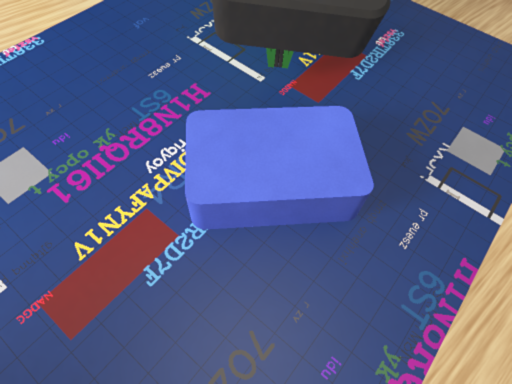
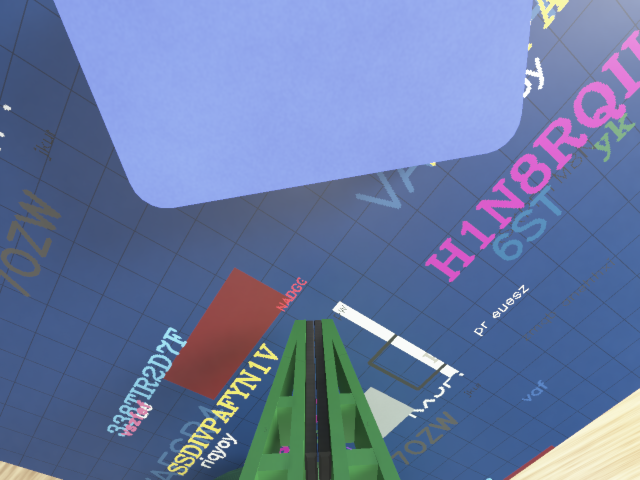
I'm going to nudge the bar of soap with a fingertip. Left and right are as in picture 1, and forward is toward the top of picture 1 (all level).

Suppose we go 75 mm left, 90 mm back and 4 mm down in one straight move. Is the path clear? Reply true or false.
false
